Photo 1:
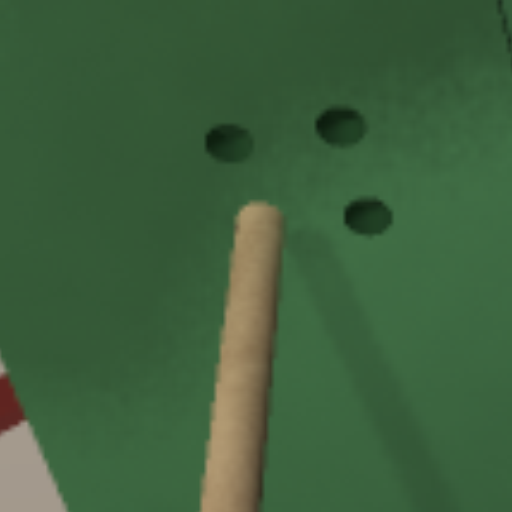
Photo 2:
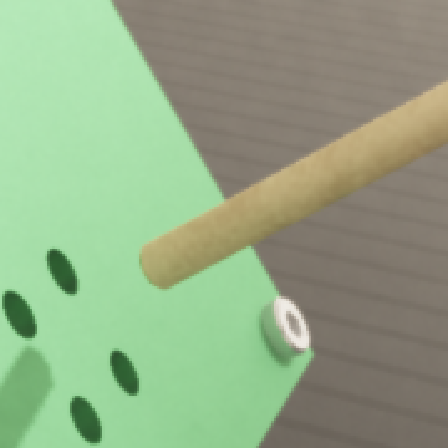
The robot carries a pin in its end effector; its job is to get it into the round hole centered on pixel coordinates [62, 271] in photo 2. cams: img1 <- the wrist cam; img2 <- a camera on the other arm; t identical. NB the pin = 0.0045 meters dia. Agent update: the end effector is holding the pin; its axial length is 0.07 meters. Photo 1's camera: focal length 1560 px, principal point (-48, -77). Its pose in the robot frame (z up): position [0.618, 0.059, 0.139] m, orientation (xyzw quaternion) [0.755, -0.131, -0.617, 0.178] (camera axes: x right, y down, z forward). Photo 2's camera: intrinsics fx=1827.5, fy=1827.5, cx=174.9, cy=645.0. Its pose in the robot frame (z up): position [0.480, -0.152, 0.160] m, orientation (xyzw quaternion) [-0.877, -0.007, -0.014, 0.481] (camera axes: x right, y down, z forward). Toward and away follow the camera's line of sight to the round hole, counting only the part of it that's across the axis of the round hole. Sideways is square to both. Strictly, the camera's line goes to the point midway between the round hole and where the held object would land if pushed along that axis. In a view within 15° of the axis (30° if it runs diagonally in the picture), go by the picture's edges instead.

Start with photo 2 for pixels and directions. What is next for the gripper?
Move the pin 3.6 mm up in the image and 2.1 mm away from the camera. Then push it straight in.
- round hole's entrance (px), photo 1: (229, 143)
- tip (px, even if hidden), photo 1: (261, 217)
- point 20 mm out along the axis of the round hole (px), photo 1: (209, 277)
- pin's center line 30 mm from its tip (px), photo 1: (235, 461)
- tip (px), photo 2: (150, 270)
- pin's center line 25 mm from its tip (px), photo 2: (388, 143)
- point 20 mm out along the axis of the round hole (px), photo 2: (238, 175)
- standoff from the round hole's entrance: 9.1 mm
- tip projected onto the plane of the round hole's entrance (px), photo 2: (71, 311)
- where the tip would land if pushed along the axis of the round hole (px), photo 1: (268, 159)
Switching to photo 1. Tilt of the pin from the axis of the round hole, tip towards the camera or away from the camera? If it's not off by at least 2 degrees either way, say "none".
none
